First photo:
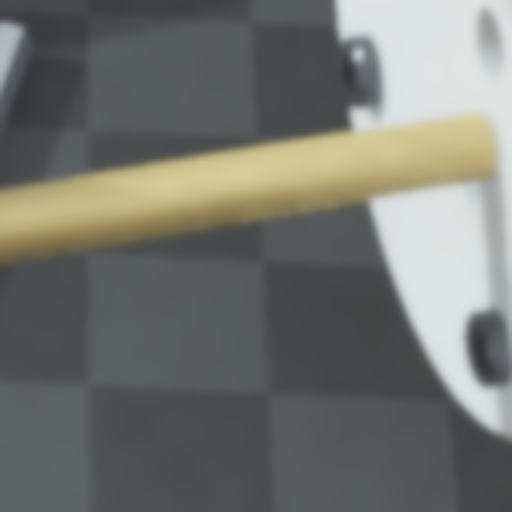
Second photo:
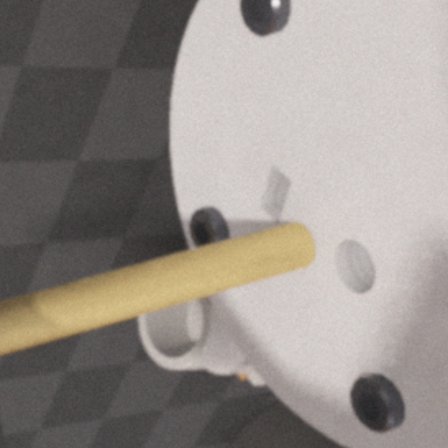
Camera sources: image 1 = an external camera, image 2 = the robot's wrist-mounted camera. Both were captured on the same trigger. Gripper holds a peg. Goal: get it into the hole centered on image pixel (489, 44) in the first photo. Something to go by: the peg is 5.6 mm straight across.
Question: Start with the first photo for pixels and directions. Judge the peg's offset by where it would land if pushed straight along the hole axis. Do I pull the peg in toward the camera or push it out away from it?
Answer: Pull it in toward the camera, 3.8 mm.
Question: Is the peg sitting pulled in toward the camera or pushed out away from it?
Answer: Pushed out away from the camera, 3.8 mm.
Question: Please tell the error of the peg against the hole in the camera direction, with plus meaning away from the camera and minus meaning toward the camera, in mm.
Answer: +3.8 mm
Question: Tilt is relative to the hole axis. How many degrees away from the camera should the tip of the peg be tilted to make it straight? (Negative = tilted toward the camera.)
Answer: 2°
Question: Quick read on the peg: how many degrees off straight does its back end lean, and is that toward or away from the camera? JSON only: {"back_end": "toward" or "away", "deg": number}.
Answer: {"back_end": "away", "deg": 2}
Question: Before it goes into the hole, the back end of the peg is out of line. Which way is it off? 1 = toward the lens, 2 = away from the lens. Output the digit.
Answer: 2
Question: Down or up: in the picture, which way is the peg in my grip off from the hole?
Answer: down
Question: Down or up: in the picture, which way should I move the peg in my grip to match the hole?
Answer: up
